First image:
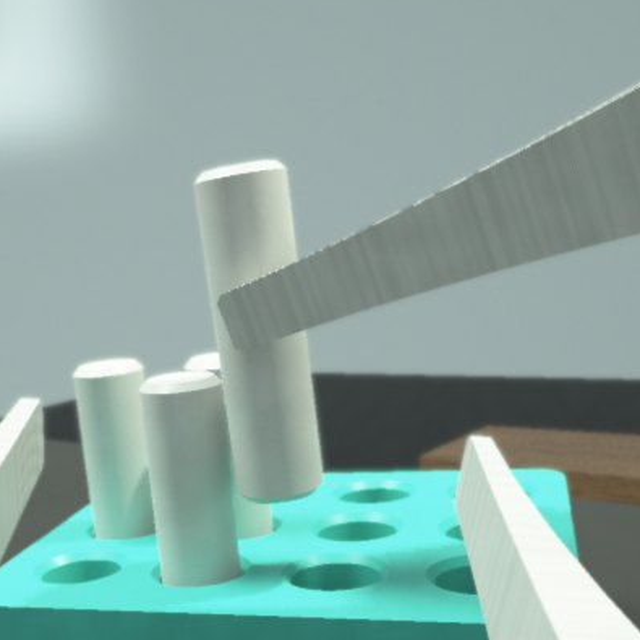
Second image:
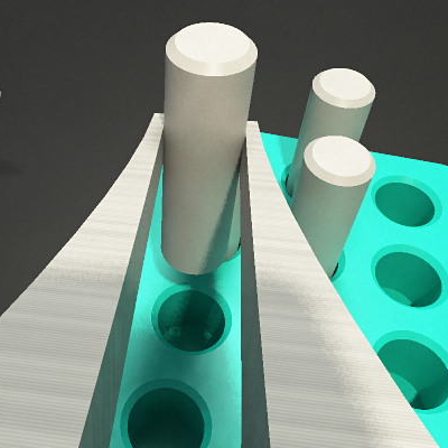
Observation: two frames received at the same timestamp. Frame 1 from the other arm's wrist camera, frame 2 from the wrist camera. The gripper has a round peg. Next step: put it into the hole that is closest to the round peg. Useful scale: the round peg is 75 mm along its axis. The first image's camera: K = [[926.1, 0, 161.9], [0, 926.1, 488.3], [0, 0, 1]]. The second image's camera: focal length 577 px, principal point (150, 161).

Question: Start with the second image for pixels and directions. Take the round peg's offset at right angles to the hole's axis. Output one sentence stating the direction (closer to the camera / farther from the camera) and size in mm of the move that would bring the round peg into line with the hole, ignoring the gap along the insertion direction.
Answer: Move it 11 mm closer to the camera.

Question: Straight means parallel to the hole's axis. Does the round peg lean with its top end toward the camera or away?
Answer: away

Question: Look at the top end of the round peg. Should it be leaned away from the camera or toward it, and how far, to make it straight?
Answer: Toward the camera, 3 degrees

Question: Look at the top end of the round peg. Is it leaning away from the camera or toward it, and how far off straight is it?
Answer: Away from the camera, 3 degrees

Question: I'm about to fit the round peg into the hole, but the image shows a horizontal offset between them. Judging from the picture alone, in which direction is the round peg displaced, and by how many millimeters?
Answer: Left, 1 mm.

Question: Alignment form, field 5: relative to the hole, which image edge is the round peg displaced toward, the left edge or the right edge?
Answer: Left edge
